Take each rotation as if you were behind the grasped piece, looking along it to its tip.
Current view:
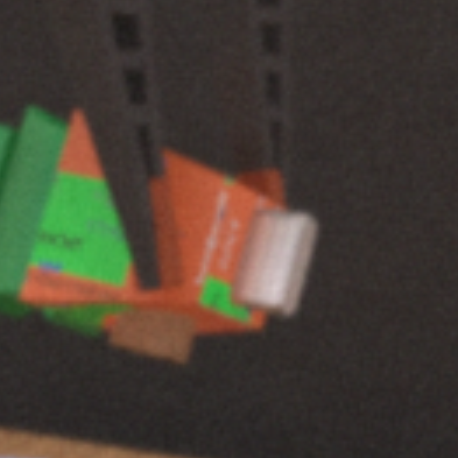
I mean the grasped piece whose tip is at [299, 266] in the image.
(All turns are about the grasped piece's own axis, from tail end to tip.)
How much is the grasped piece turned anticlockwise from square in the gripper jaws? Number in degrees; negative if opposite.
19
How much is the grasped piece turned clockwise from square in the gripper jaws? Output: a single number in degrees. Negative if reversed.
-19
